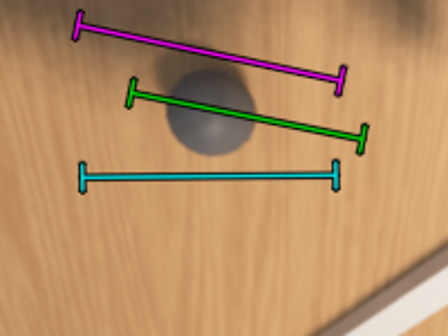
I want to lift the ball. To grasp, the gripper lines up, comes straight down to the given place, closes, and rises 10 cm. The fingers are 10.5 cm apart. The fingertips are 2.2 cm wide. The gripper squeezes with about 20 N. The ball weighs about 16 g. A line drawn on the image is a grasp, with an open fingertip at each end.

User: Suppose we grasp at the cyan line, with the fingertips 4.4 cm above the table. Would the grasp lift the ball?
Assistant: No.
